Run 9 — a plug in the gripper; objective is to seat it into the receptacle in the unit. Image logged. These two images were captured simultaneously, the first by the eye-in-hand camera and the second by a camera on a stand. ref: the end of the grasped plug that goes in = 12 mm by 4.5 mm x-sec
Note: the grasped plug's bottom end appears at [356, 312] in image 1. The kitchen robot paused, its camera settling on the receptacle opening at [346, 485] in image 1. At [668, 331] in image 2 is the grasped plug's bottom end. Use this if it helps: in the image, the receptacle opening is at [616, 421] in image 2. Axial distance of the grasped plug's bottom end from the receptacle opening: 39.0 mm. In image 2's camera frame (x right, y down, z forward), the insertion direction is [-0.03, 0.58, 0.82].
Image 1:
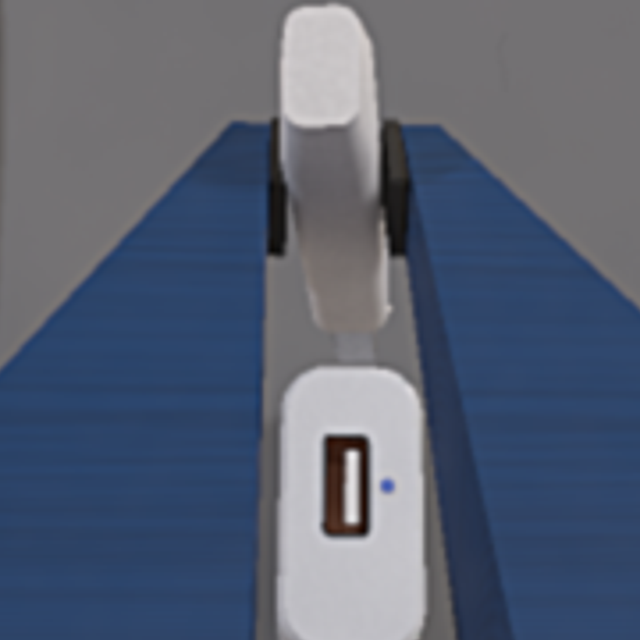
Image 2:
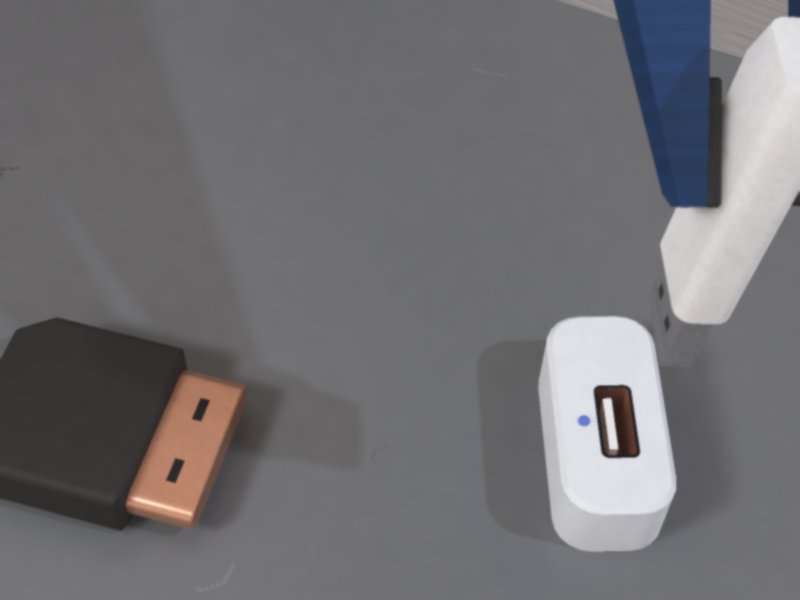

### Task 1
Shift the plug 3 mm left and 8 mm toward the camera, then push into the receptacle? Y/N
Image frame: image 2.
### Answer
No. That move goes the wrong way. Swing the plug's upper end 5° left and 2° toward the camera, pivoting on its tip. Shift the plug 3 mm left and 8 mm away from the camera. Then push it straight in.
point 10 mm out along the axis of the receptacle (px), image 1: [349, 462]
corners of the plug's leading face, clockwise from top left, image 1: [336, 264], [375, 263], [377, 363], [336, 363]
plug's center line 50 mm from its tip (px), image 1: [325, 88]
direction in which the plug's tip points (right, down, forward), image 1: [0.09, 0.47, 0.88]
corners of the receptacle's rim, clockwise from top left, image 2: [596, 388], [627, 387], [637, 454], [605, 455]
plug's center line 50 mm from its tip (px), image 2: [793, 80]
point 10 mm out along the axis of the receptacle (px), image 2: [625, 389]
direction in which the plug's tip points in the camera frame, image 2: [-0.12, 0.58, 0.81]
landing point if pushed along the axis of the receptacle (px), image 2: [625, 465]
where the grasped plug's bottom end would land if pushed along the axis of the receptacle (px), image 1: [343, 423]
